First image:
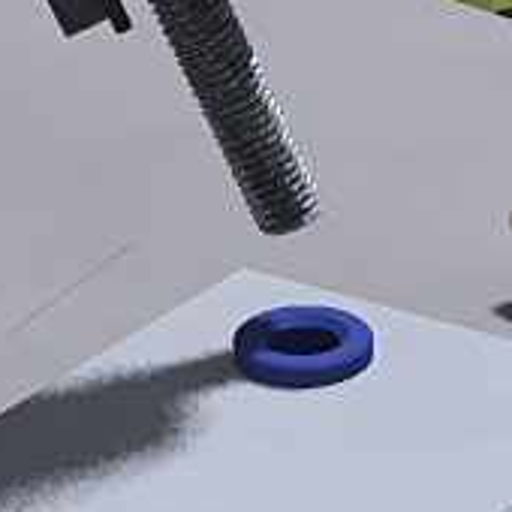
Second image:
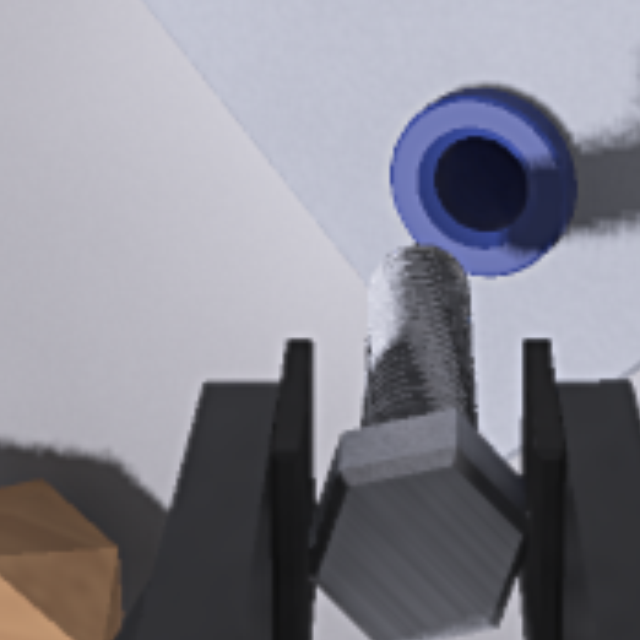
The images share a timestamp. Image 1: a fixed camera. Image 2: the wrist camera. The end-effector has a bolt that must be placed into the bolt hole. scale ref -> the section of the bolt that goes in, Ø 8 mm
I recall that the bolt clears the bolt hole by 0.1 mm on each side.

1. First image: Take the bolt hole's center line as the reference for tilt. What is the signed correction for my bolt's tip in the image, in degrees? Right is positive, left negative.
-21°
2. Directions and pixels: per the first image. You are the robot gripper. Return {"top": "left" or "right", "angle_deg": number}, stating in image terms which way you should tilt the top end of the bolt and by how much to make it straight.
{"top": "right", "angle_deg": 21}
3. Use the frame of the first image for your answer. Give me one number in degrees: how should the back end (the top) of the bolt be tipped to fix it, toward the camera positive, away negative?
-4°
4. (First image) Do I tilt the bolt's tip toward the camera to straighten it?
Yes.
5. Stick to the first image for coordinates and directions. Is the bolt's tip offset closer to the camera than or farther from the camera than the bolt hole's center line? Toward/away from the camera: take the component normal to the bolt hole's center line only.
farther
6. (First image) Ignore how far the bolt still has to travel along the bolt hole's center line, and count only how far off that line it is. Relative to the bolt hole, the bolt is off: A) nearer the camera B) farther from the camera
B
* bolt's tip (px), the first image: (292, 217)
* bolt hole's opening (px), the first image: (302, 334)
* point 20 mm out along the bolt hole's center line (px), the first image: (298, 167)
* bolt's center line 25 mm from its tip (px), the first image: (200, 23)
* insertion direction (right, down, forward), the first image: [-0.02, 0.92, 0.40]
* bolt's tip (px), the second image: (419, 289)
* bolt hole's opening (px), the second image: (476, 188)
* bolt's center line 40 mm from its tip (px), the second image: (419, 546)
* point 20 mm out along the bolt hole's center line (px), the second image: (382, 272)
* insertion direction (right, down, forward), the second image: [0.34, -0.22, 0.91]
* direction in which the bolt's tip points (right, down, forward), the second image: [-0.03, -0.25, 0.97]
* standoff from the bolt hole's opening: 12.5 mm
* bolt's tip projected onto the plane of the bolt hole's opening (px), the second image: (475, 236)
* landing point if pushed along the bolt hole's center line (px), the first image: (294, 318)
